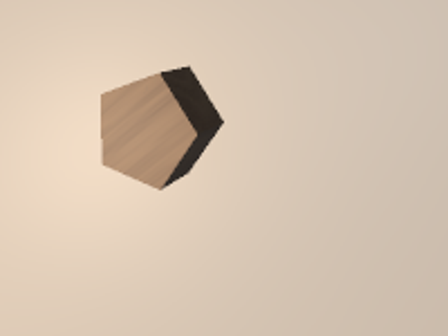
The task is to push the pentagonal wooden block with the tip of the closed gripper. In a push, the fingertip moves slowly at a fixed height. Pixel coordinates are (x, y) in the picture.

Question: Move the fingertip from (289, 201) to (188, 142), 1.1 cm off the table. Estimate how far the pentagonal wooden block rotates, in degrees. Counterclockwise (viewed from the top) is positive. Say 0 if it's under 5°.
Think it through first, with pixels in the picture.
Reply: In the picture, it goes mostly left.
The center of mass is at (158, 125).
The push's line passes through the center of mass.
Pushing left, through the center of mass, slides it with almost no turn.
Answer: 0
